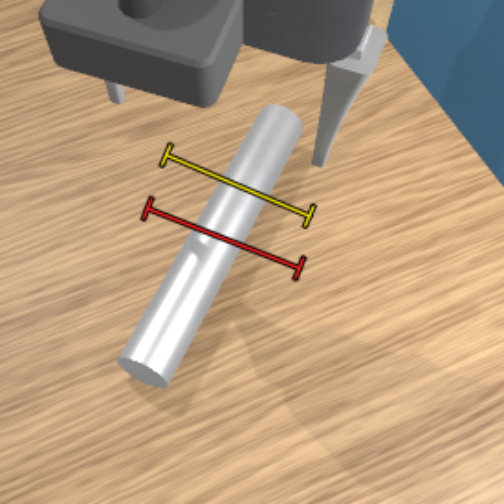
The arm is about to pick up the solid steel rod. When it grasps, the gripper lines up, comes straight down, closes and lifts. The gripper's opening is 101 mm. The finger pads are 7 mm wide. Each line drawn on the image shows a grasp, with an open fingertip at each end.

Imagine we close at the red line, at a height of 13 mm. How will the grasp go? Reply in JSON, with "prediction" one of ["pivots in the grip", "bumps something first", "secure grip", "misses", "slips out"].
{"prediction": "secure grip"}
